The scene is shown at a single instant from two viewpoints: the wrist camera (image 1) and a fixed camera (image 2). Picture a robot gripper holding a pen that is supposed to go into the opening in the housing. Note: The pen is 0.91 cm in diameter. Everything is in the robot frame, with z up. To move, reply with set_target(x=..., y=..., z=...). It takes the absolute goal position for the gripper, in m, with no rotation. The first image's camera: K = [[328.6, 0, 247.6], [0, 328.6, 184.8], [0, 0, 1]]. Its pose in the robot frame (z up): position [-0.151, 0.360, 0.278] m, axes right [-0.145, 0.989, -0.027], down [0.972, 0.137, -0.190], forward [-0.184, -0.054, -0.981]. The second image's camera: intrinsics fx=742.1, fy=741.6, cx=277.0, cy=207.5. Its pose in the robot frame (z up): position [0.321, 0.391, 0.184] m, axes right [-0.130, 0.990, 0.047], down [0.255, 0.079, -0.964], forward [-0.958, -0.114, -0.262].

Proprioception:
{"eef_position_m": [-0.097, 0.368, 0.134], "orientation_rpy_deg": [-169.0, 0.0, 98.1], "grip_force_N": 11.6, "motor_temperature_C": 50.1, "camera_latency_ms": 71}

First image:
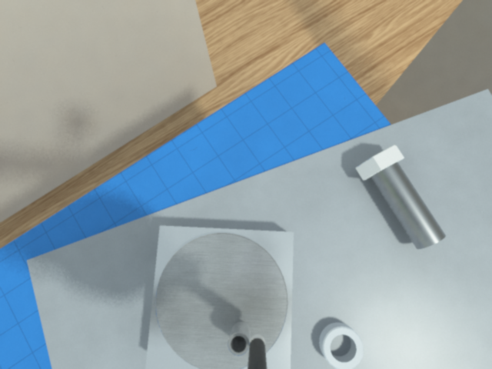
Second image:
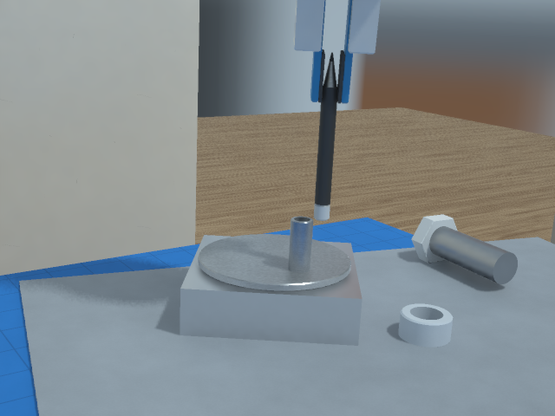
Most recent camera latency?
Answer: 71 ms
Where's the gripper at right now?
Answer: [-0.097, 0.368, 0.134]
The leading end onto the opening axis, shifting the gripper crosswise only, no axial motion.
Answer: set_target(x=-0.094, y=0.357, z=0.134)
